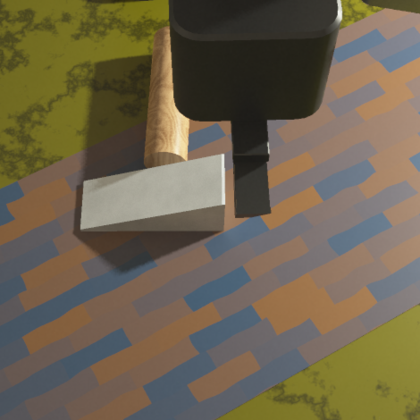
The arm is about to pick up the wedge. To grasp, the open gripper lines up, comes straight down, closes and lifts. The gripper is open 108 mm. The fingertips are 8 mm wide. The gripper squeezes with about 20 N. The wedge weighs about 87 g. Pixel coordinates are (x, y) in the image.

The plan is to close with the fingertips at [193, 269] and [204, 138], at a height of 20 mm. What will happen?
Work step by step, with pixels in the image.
Way in: clear.
The fingers overlap it by 17 mm from their tips.
Width at the pads: 40 mm
Once gripped, the pads press on it head-on.
Weight: about 87 g
Center of mass: [172, 197], 20 mm horizontally from the middle of where it's gripped
The pads can hold that.
Answer: It's held firmly, and lifts cleanly.
